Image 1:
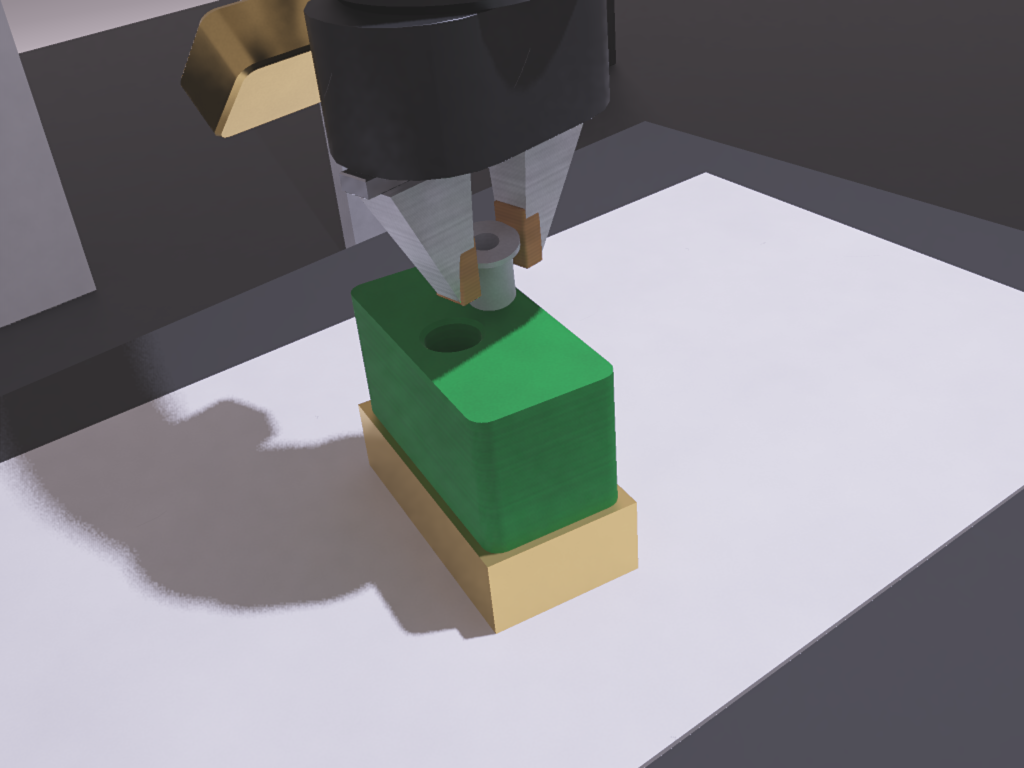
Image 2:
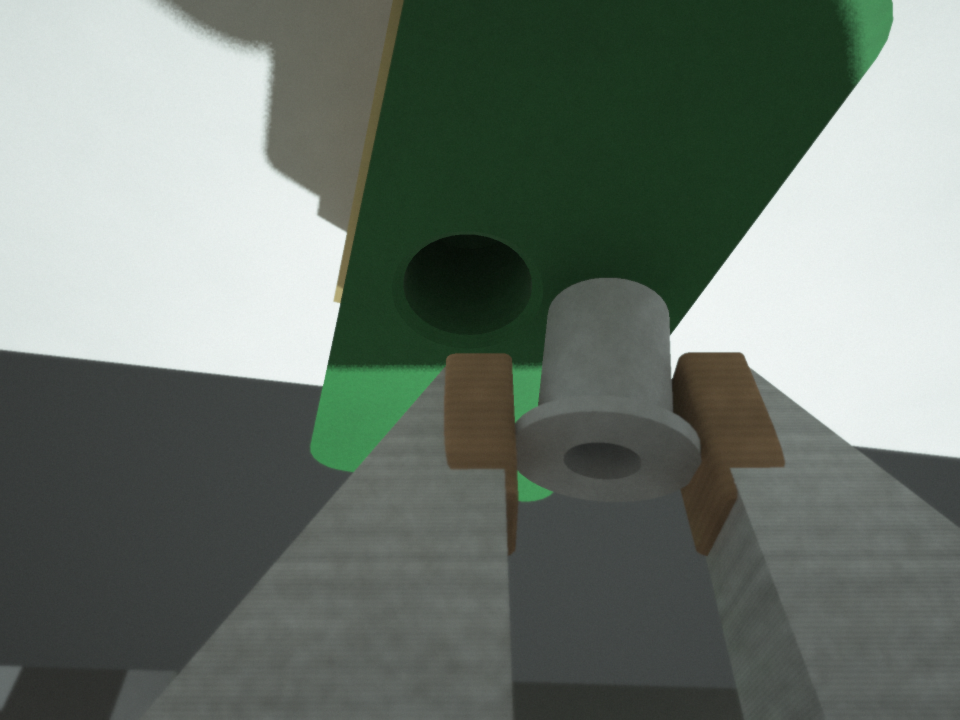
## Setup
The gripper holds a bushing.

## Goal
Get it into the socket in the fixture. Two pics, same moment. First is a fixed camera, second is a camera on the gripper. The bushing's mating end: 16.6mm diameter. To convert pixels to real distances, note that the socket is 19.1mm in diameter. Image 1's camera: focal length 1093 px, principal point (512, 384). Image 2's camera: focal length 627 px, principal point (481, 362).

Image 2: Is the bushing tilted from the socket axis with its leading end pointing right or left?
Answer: right

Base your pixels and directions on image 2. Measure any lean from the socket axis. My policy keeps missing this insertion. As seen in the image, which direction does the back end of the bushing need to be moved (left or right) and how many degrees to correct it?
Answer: Right, 9 degrees

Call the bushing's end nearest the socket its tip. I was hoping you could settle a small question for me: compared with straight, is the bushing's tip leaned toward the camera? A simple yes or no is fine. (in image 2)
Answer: Yes

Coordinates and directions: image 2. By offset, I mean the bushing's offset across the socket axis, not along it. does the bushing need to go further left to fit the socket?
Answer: yes

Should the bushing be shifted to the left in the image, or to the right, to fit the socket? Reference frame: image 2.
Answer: It should be shifted to the left.
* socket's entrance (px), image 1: (452, 334)
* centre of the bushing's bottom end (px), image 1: (491, 294)
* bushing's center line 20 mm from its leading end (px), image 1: (485, 247)
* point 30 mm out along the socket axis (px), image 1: (442, 252)
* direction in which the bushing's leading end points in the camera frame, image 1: [0.08, 0.70, 0.71]
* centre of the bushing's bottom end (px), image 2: (607, 319)
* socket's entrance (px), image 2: (467, 294)
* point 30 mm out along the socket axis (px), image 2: (463, 464)
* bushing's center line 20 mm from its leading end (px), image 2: (602, 444)
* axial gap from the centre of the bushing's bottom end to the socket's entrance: 6 mm
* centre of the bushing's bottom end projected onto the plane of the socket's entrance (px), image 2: (601, 292)
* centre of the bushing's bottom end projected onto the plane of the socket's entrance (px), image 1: (492, 309)
